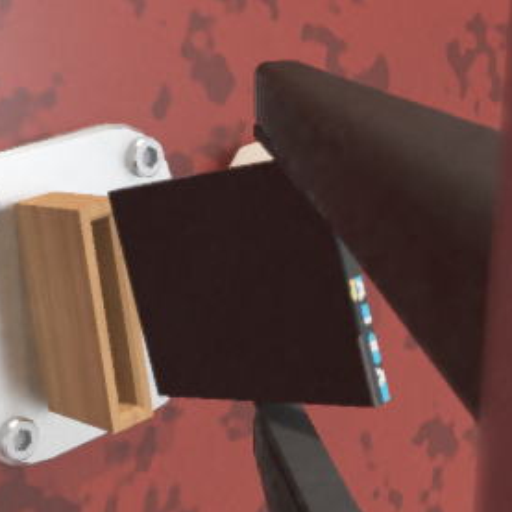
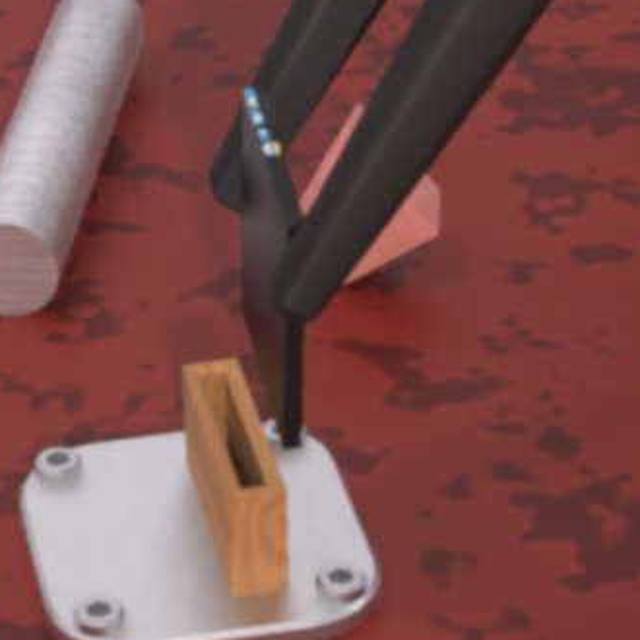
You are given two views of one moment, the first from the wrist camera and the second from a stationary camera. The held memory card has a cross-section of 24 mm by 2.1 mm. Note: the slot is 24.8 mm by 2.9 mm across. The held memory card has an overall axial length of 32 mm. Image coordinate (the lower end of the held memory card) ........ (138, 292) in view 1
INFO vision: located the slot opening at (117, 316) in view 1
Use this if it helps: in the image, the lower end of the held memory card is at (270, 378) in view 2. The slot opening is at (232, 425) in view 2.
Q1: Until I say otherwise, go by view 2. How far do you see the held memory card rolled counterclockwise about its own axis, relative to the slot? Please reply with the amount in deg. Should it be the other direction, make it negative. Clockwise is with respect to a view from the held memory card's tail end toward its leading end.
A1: -1
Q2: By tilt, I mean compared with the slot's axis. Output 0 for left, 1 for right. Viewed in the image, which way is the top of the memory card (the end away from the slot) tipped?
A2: 1
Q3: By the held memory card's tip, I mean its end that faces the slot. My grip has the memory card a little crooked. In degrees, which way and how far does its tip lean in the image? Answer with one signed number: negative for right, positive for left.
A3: 2°
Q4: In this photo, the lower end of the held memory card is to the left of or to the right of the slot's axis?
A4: Right
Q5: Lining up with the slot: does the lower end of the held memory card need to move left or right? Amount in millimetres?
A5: Left, 4.5 mm
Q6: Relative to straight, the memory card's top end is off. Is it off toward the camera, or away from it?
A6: toward
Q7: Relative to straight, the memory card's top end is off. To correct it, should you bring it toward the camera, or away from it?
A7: away
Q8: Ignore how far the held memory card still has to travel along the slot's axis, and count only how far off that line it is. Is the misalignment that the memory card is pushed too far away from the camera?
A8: No
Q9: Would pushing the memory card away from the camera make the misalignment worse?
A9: No
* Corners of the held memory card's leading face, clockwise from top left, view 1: (105, 191), (120, 187), (170, 390), (157, 396)
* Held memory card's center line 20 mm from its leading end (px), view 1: (262, 284)
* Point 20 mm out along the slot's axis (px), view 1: (234, 342)
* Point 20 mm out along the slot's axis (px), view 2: (227, 276)
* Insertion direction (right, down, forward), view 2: [0.06, 0.86, 0.51]
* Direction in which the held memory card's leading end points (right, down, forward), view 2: [0.04, 0.76, 0.64]
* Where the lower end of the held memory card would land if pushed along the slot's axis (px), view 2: (272, 446)
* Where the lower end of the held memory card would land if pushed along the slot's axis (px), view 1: (88, 282)
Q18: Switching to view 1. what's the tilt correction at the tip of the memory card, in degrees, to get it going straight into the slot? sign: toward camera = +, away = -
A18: +4°
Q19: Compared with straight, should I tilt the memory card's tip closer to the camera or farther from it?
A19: Closer to the camera.
